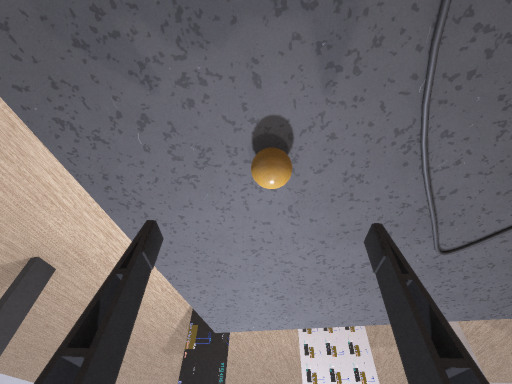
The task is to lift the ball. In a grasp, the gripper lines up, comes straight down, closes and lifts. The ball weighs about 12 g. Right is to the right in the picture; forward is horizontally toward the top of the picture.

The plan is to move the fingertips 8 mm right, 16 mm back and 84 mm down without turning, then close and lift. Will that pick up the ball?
Yes.

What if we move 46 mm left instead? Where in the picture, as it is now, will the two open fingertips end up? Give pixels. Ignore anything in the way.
(73, 227) and (277, 230)

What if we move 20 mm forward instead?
(149, 202) and (380, 205)

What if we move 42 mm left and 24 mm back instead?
(98, 253) and (280, 256)

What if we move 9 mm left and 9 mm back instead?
(147, 239) and (345, 242)
